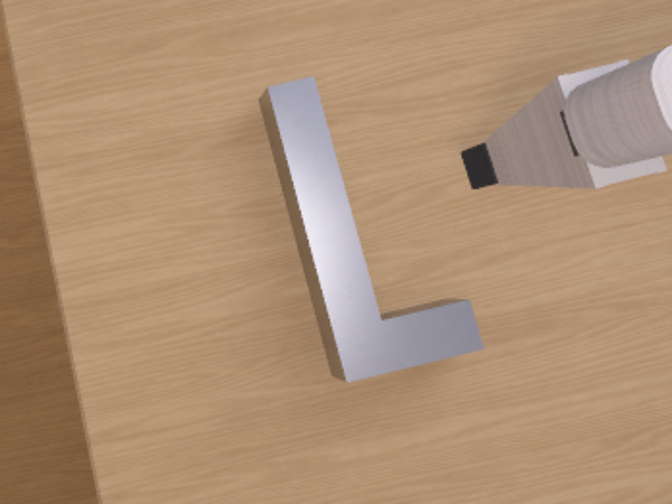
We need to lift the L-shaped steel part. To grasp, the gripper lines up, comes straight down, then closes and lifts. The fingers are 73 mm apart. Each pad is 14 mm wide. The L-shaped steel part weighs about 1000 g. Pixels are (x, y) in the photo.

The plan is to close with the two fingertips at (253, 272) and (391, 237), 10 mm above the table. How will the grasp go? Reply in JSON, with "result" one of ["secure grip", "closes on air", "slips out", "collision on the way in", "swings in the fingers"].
{"result": "secure grip"}
